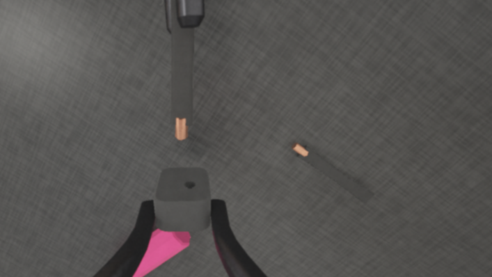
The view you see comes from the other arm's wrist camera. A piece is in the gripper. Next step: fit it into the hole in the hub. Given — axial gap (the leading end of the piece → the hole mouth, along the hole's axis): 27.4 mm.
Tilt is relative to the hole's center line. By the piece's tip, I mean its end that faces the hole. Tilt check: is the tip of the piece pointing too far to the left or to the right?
left
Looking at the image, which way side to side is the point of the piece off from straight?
Left
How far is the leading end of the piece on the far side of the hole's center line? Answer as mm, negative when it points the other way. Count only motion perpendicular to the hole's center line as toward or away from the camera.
-7.3
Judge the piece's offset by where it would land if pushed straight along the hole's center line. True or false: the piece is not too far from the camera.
True
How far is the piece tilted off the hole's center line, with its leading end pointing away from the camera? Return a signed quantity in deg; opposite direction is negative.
8
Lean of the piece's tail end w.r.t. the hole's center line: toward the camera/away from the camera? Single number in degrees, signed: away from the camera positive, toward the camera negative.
-8
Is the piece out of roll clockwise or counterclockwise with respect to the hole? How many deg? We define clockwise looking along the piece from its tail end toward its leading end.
Hard to tell from this view: somewhere between 33 degrees clockwise and 1 degree counterclockwise. I'd look again from closer, or from another side.
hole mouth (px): [190, 184]
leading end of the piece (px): [181, 136]
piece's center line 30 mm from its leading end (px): [182, 59]
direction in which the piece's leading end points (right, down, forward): [-0.03, 0.85, 0.53]
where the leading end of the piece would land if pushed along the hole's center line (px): [183, 193]
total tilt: 9 degrees
